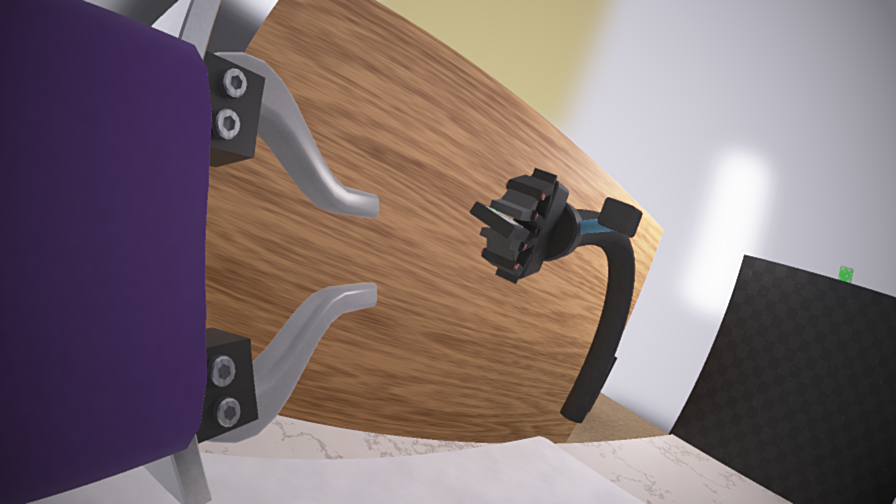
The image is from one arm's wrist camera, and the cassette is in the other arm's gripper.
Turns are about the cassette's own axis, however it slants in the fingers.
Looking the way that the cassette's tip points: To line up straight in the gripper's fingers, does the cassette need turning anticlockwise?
No
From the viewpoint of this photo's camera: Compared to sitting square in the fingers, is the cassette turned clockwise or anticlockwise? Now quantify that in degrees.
11.8° clockwise
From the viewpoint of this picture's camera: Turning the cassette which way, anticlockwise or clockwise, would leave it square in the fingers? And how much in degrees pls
11.8° anticlockwise
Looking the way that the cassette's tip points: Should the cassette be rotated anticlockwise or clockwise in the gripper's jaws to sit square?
Clockwise
